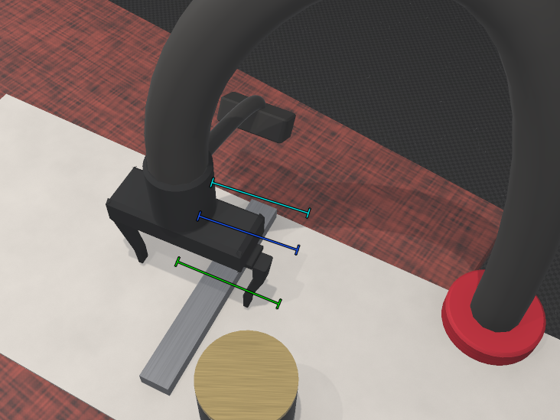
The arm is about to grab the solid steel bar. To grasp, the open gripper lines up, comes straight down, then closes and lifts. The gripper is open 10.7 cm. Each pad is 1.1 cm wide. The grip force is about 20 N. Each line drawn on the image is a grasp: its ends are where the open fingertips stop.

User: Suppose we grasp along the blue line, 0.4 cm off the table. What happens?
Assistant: It swings in the fingers, since they grip too far from its center of mass.
